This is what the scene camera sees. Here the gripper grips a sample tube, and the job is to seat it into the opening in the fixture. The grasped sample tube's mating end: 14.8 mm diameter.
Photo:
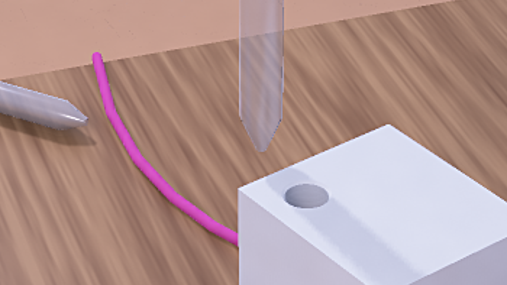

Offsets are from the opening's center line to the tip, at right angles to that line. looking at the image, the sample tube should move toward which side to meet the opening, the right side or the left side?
the right side

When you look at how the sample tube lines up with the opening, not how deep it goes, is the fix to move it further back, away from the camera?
No
